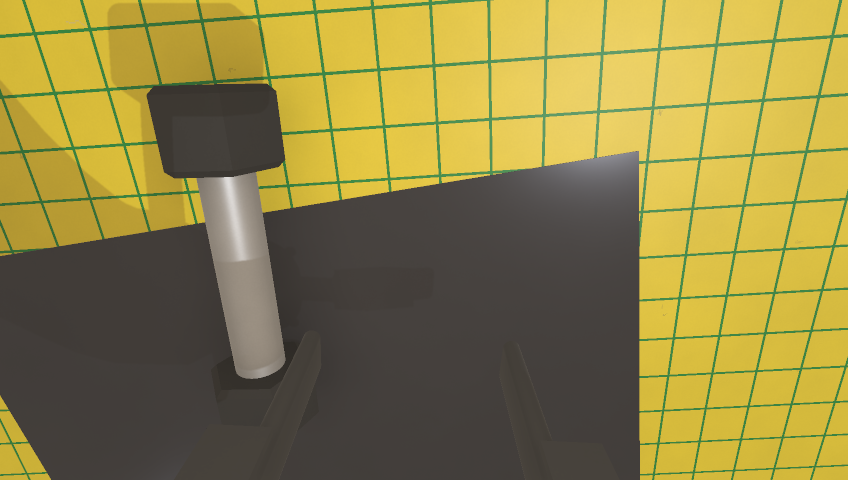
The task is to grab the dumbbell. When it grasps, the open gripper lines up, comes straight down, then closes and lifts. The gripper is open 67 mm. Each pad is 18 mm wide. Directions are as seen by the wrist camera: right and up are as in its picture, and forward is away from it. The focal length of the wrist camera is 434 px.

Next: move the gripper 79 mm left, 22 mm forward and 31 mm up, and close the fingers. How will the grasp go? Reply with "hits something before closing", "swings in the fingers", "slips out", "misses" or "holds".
misses

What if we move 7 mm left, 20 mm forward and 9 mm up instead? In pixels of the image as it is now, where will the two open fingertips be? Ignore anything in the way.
(316, 316) and (475, 324)

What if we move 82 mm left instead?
(102, 349) and (282, 358)

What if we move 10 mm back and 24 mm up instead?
(314, 287) and (505, 297)

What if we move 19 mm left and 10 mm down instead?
(271, 374) and (450, 383)
